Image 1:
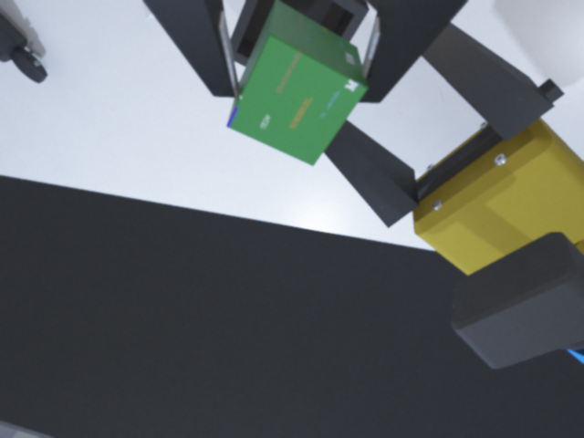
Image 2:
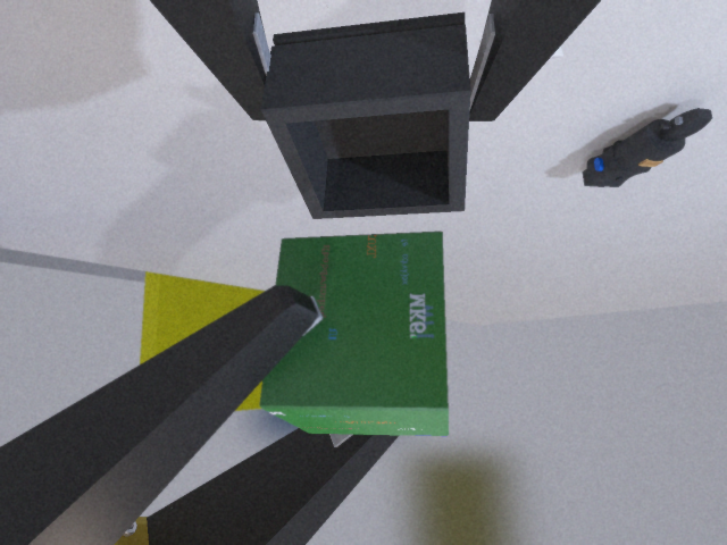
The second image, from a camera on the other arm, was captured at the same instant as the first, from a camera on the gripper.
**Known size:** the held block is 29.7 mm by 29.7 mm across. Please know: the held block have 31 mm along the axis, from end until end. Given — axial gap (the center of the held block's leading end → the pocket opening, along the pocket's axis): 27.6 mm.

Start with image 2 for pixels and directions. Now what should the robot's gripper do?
Shift the held block 1.8 mm away from the camera. Then push it straight in.
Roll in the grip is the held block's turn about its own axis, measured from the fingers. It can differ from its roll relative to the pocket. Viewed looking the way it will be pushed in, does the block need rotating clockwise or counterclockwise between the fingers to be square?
counterclockwise
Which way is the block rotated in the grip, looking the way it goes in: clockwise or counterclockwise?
clockwise
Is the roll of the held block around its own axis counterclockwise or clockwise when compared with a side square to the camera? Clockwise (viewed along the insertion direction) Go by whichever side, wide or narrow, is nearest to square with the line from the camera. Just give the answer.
Counterclockwise
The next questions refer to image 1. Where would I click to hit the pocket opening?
(293, 34)
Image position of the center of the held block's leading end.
(296, 64)
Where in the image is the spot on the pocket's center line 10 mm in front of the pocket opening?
(292, 43)
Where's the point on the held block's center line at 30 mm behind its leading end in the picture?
(294, 106)
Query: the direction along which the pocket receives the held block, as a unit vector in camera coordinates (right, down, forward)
[0.02, -0.69, 0.72]
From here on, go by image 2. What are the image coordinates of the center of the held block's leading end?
(371, 269)
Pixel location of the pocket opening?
(376, 168)
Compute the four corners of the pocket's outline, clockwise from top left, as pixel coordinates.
(285, 123), (449, 109), (449, 204), (323, 211)
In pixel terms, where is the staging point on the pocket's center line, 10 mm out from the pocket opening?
(375, 203)
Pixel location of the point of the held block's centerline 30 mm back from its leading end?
(366, 416)
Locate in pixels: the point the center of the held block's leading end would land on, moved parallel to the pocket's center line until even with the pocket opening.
(375, 163)
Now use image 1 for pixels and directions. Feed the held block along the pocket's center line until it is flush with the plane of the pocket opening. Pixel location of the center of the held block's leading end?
(297, 36)
